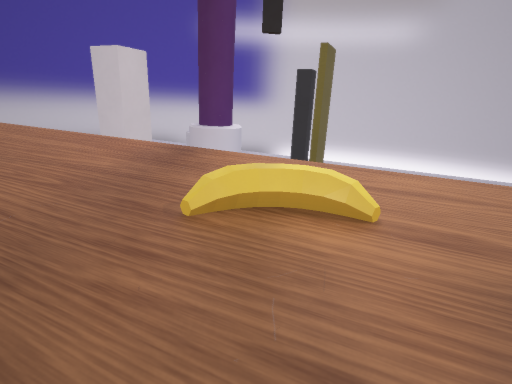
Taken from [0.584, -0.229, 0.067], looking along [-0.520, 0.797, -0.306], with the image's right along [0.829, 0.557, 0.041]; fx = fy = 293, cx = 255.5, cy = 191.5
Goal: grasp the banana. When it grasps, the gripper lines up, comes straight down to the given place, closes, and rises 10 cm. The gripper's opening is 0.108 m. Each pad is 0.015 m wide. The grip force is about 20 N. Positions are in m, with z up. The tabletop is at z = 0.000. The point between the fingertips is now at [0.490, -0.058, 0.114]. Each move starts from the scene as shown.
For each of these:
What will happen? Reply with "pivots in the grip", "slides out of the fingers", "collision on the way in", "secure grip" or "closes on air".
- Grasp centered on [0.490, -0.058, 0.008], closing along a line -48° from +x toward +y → secure grip
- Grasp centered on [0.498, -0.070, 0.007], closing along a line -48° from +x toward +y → secure grip
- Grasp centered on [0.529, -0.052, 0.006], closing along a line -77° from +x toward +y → secure grip
